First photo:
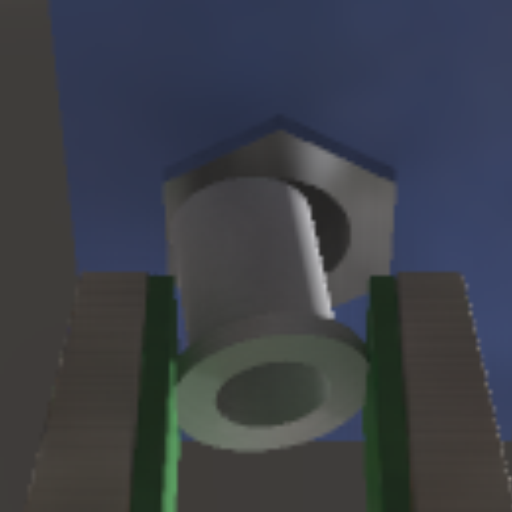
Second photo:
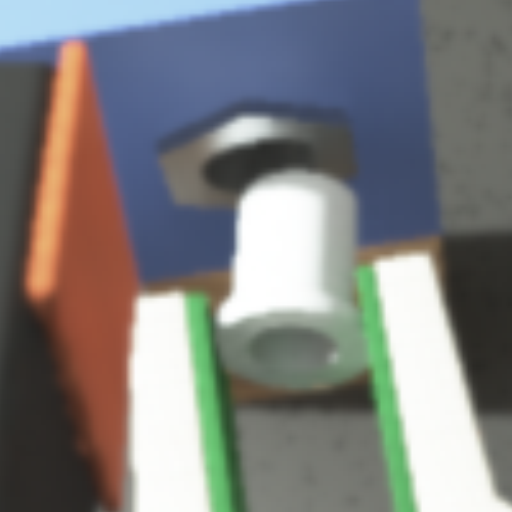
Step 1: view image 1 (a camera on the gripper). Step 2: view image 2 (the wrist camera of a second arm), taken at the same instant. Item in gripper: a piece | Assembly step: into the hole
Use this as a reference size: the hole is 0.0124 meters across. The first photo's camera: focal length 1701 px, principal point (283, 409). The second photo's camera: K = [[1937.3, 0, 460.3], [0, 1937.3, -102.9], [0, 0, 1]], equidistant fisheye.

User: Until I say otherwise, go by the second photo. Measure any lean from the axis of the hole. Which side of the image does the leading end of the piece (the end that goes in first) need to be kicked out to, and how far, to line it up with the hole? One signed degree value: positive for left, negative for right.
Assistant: 9.6°
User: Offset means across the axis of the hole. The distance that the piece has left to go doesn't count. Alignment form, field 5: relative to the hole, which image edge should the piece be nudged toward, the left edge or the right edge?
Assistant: Left edge
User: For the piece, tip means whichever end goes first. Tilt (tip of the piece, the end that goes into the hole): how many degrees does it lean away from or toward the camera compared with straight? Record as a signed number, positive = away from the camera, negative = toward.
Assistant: 9.8°
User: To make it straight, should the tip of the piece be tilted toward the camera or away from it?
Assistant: The tip should be tilted 9.8° toward the camera.
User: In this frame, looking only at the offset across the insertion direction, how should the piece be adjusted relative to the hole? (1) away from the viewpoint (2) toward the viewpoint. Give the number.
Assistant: 2
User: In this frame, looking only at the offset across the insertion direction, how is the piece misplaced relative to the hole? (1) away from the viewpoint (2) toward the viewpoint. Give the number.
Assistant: 1
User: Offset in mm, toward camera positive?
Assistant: -4 mm
